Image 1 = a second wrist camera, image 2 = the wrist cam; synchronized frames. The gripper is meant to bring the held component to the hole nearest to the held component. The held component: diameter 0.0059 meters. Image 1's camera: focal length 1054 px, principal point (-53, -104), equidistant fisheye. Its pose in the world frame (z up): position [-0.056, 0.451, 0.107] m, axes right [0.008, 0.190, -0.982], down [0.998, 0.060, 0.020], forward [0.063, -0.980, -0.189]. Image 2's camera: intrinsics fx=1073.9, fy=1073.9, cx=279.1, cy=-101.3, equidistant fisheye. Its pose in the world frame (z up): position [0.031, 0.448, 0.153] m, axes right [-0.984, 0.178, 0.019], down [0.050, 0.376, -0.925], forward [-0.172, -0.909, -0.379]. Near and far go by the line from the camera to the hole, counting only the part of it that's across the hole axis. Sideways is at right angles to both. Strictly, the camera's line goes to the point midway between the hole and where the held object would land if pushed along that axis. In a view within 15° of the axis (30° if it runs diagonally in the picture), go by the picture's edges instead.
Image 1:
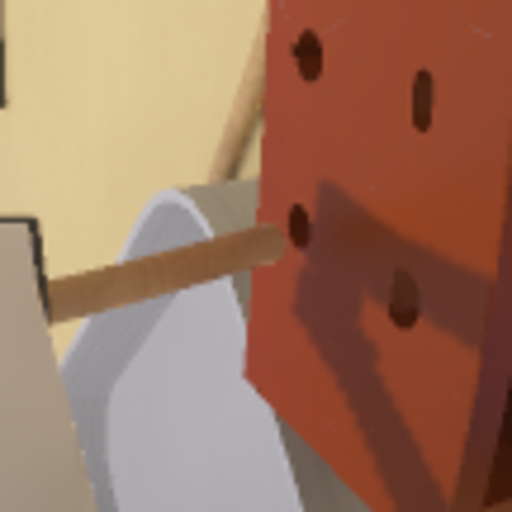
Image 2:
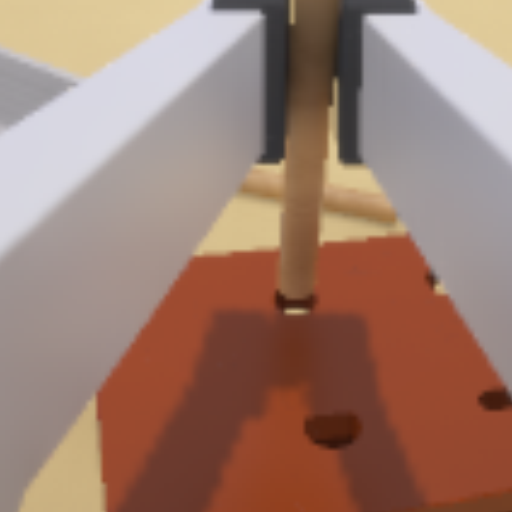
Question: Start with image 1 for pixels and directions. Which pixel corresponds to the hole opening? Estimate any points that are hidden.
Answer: (297, 227)
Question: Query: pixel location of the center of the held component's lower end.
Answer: (275, 240)
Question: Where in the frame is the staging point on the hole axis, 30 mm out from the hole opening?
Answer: (110, 253)
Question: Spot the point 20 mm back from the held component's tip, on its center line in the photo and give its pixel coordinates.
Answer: (163, 273)
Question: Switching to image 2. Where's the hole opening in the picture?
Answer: (295, 299)
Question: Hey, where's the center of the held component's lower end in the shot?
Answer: (296, 286)
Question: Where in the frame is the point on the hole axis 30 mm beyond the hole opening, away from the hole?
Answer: (301, 153)
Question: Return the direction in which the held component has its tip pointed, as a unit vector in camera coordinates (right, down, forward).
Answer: [-0.03, 0.83, 0.56]
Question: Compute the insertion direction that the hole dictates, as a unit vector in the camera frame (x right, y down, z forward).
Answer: [-0.02, 0.93, 0.38]
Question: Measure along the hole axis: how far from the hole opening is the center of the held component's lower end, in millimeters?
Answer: 5 mm
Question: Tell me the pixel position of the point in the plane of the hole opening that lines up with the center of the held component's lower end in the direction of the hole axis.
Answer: (295, 309)
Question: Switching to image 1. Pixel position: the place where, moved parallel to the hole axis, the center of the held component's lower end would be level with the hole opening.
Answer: (305, 235)
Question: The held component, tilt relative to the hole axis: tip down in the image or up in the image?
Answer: up
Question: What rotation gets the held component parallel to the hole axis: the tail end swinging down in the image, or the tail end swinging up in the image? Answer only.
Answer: up
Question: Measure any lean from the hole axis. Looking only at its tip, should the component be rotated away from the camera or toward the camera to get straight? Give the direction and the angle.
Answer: Toward the camera, 10.3°
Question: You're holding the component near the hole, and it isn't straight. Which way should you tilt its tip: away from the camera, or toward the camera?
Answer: toward
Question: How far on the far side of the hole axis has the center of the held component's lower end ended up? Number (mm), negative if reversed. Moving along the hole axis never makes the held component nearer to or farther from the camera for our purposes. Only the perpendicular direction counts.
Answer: -2
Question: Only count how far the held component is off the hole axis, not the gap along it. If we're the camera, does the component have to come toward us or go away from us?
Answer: away from us
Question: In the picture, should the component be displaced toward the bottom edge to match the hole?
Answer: No
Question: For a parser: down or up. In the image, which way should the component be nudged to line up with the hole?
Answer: up
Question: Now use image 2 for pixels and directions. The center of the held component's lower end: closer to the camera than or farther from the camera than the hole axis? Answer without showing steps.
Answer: closer
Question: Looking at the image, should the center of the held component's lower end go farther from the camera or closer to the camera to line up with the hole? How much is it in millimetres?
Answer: 2 mm farther
